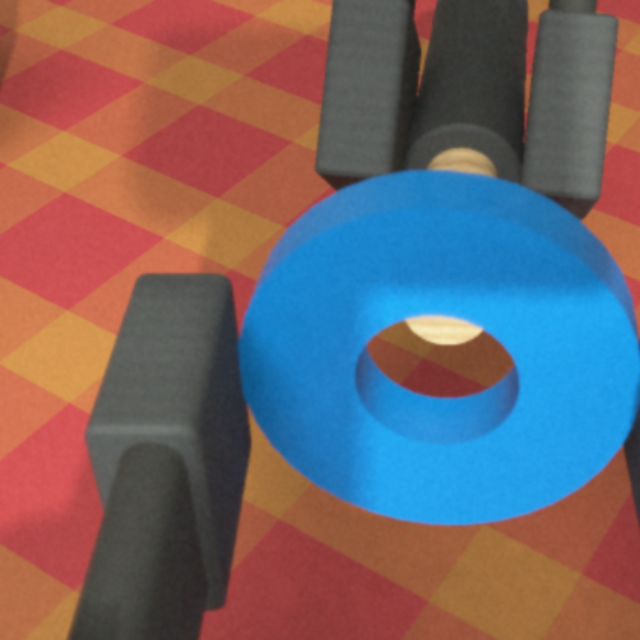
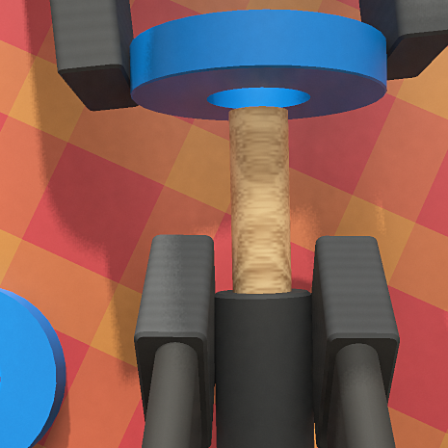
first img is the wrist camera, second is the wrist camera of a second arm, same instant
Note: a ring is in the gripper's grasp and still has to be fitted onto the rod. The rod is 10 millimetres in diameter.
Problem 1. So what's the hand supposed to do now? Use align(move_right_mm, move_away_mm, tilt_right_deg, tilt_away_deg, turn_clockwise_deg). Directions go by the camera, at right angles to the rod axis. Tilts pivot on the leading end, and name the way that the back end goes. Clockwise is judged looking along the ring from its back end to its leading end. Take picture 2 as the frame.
align(-0.1, -2.2, 0, 0, 0)
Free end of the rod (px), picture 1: (446, 309)
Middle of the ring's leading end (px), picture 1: (442, 338)
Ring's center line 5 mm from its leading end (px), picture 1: (438, 365)
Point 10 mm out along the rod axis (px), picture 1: (439, 363)
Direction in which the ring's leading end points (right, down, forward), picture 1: [0.10, -0.58, 0.81]
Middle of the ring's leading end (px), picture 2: (258, 99)
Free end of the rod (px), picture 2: (258, 111)
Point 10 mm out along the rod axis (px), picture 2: (257, 52)
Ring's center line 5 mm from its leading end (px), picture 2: (258, 69)
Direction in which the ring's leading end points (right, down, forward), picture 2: [0.02, 1.00, 0.02]
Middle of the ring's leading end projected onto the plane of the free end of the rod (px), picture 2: (258, 114)
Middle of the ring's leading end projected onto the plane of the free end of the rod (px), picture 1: (444, 324)
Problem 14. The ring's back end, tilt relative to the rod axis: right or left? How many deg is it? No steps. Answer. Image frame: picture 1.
Left, 0.2°
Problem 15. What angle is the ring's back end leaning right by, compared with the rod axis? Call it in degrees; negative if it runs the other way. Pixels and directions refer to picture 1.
-0.2
